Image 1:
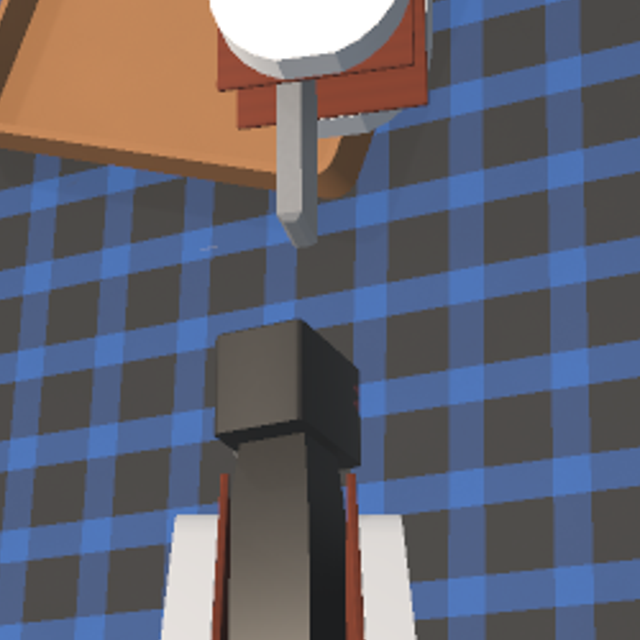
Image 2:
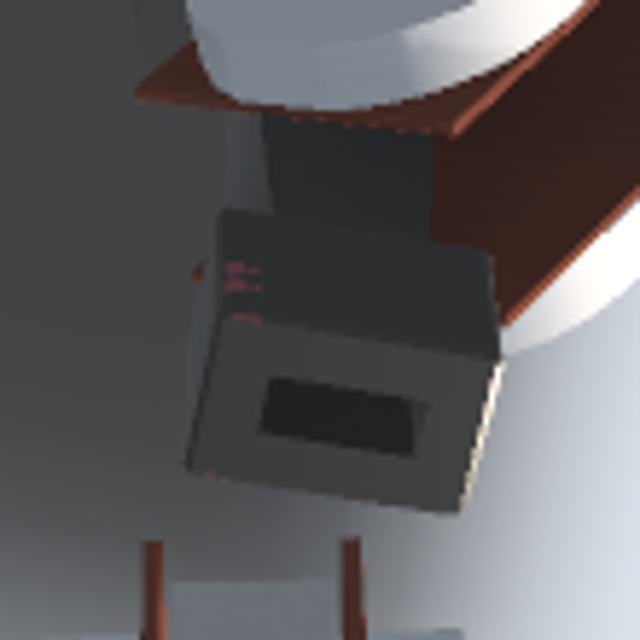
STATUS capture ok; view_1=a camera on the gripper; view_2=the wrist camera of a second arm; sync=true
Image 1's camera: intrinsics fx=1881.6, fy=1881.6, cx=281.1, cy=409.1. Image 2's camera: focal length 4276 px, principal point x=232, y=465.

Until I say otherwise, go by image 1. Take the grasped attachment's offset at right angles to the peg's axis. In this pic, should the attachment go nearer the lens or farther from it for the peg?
Farther
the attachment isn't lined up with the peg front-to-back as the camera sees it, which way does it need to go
back, away from the camera
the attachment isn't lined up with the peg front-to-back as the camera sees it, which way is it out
forward, toward the camera
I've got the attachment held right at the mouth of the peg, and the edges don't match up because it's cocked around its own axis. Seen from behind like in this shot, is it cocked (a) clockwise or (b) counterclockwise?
b
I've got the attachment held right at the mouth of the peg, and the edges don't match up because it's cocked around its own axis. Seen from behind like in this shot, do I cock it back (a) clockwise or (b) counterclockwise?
a
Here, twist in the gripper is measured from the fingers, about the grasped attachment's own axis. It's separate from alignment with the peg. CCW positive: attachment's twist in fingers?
+26°
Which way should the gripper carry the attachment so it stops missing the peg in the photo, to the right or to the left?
It should carry it to the right.
